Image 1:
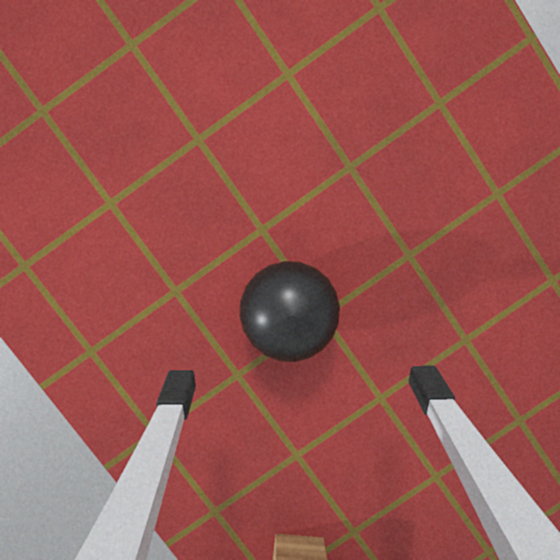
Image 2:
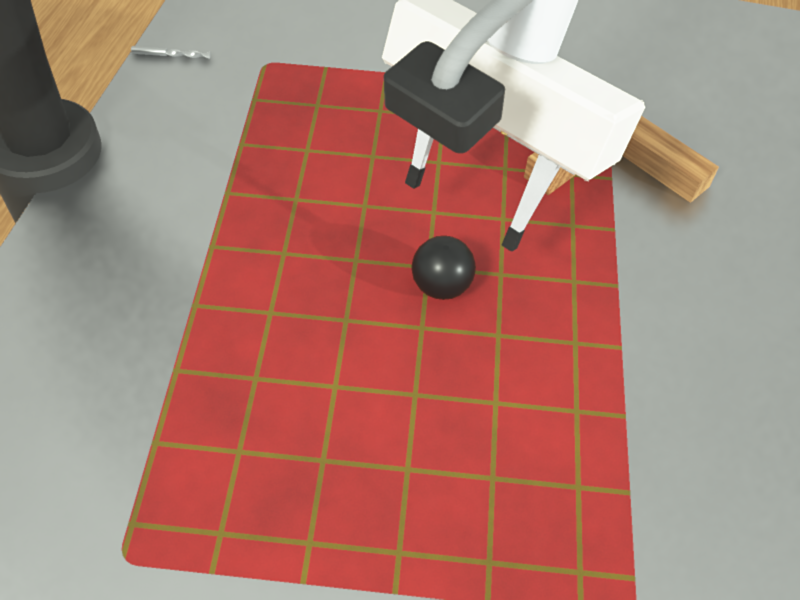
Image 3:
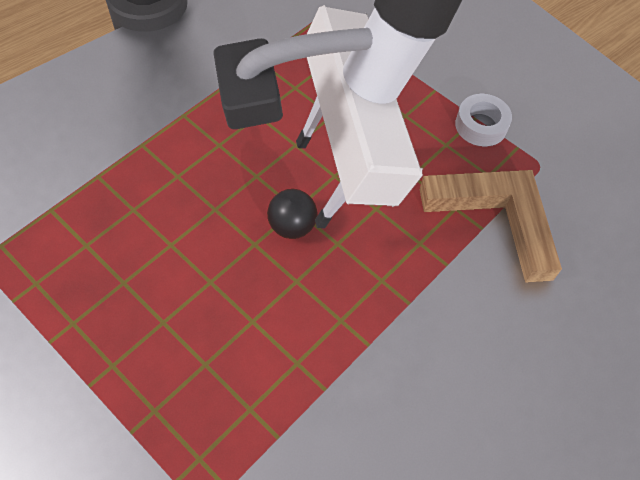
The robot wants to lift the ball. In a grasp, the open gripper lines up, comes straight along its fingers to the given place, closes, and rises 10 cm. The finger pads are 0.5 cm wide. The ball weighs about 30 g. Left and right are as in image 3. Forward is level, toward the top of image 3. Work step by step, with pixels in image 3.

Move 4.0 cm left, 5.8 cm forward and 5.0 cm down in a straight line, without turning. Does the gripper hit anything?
Path of the gripper's tip: (310, 182) to (268, 162)
Height above the table: 6.4 cm to 1.4 cm
After 3.6 cm, a finger hits the ball at (302, 208).
Answer: Yes
